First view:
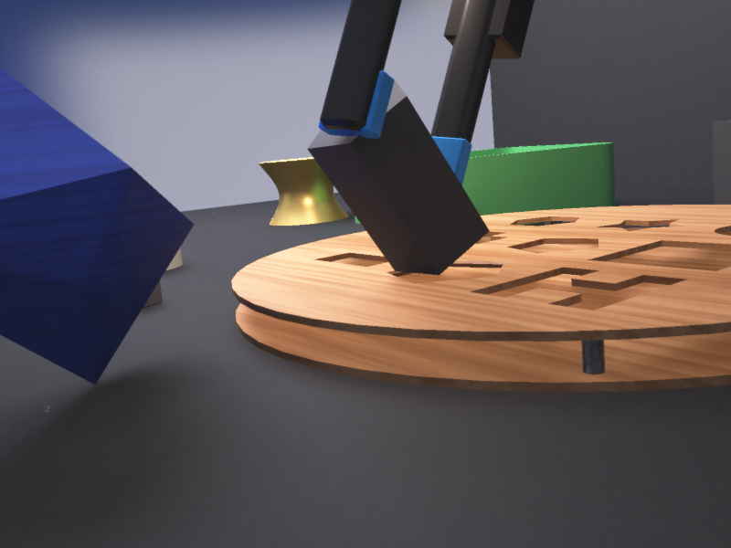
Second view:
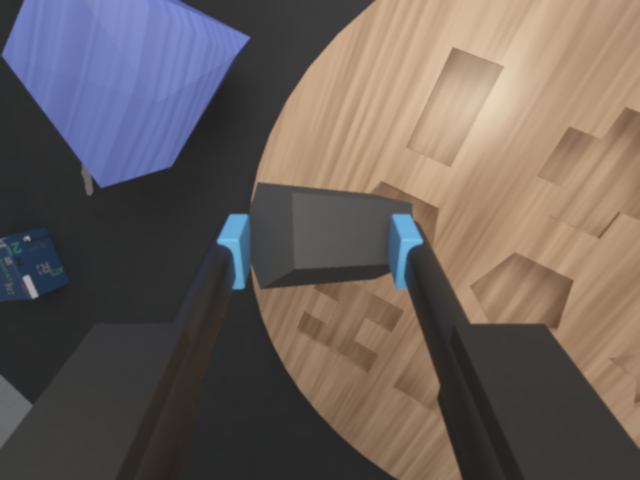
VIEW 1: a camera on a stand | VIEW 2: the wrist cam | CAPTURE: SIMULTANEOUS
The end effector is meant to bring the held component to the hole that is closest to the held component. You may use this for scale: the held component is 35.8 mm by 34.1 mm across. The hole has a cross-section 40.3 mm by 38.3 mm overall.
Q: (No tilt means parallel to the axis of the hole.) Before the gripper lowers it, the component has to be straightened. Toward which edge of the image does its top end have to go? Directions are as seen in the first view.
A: Right
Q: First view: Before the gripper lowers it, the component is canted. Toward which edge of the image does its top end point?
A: Left
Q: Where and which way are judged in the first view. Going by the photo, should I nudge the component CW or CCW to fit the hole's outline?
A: Nudge it 19° CW.
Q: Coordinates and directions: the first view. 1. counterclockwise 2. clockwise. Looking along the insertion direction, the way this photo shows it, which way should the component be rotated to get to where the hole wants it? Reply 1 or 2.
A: 2
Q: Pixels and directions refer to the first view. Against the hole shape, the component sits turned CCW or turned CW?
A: CCW
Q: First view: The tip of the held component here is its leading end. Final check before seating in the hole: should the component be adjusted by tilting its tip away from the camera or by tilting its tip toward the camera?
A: It should be adjusted by tilting its tip 24° toward the camera.
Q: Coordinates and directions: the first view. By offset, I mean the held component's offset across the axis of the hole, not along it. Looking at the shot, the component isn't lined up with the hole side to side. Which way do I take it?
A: Right
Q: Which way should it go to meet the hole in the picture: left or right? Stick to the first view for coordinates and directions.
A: Right
